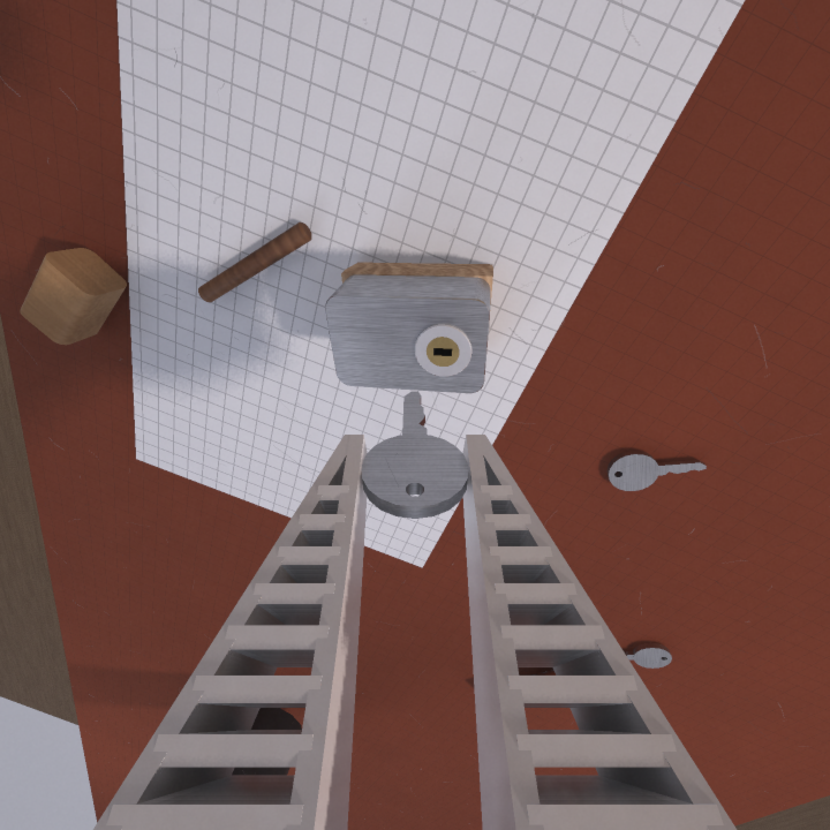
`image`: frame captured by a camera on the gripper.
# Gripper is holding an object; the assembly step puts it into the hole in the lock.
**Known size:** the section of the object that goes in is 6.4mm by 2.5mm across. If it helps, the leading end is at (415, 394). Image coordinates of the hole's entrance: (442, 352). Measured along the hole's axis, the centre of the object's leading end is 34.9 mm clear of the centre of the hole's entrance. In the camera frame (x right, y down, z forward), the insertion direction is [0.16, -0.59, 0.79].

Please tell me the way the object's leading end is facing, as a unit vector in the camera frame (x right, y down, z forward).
[0.00, -0.57, 0.82]

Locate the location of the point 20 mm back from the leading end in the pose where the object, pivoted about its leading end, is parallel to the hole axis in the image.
(402, 437)

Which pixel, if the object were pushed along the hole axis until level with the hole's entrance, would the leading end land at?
(430, 342)

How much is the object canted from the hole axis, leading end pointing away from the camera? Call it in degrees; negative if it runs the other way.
3.8

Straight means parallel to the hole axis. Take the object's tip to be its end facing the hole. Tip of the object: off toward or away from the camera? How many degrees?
Away, 3.8°

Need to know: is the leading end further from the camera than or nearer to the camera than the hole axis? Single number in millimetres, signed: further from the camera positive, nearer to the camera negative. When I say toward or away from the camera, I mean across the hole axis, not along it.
-2.6

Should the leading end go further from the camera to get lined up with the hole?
yes

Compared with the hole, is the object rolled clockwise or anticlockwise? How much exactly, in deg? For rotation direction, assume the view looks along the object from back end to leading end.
1.6° clockwise

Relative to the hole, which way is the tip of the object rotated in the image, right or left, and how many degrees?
Left, 8.7 degrees

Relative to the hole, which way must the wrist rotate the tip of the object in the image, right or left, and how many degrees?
Right, 8.7 degrees
